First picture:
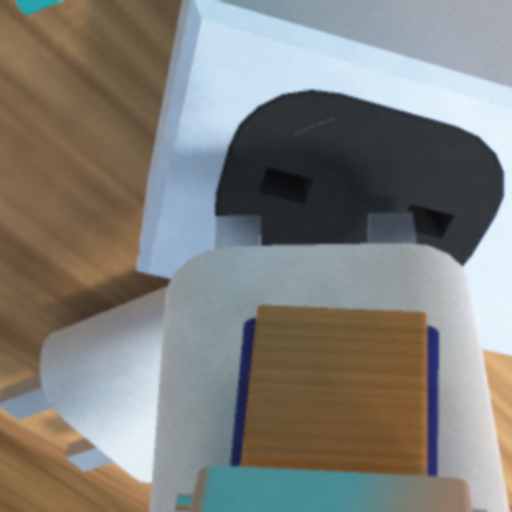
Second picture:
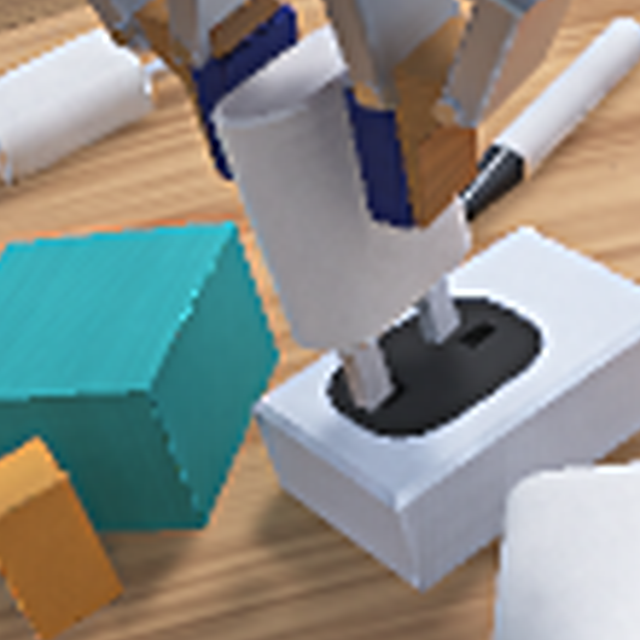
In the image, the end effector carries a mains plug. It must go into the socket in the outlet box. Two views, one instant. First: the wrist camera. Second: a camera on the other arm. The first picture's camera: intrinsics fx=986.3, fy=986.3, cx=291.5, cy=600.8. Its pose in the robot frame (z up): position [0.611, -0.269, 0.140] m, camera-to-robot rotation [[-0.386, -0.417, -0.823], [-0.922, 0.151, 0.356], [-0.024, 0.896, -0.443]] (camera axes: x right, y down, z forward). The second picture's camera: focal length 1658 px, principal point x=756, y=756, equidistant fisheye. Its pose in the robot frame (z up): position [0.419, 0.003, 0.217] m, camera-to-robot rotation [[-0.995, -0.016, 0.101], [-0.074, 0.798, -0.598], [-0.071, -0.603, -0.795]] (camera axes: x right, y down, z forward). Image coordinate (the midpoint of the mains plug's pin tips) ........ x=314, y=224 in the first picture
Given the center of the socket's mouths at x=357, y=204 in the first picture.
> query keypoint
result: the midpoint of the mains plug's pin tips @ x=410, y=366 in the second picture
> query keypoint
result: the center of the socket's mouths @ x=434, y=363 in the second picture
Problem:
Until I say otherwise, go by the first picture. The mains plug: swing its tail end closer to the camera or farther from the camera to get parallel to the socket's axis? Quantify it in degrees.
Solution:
Farther, 6°
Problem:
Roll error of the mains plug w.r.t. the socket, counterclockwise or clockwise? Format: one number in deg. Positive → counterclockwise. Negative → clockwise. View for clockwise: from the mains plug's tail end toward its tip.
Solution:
+17
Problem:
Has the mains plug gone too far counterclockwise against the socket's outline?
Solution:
Yes
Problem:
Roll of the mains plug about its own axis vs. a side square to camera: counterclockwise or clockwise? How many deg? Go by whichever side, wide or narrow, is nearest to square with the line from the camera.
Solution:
Clockwise, 3°
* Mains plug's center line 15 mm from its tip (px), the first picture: x=317, y=293
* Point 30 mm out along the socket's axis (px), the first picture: x=358, y=364
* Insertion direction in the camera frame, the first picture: [0.02, -0.90, 0.44]
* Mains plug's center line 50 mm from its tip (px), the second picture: x=333, y=133
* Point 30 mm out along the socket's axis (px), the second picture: x=401, y=237
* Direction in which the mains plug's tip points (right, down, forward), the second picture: [0.15, 0.66, 0.73]
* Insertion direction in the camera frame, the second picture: [0.07, 0.60, 0.79]
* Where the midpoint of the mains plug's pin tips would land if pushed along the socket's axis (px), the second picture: x=415, y=384
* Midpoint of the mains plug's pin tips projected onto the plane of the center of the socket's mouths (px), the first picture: x=314, y=202
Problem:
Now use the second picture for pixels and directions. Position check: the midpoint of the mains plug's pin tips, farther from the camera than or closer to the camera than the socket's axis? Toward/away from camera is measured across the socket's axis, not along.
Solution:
Closer
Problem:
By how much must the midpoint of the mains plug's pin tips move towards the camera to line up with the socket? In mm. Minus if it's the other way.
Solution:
-4.4
